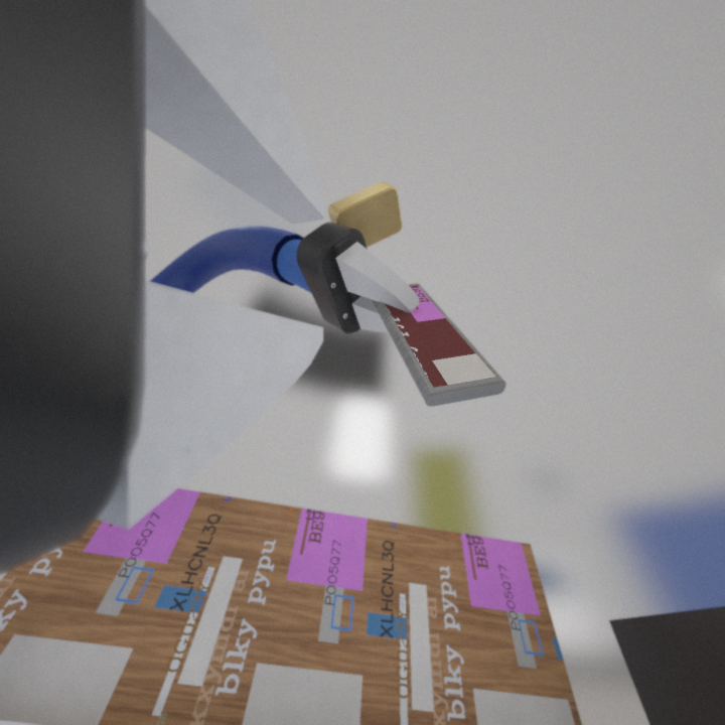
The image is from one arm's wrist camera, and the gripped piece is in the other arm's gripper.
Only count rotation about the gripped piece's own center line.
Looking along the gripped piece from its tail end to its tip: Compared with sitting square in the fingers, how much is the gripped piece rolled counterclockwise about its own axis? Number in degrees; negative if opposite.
15.5
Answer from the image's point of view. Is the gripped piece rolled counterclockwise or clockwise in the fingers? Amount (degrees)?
Clockwise, 15.5°
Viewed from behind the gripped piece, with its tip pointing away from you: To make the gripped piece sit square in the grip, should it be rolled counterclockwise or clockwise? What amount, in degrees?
Clockwise, 15.5°
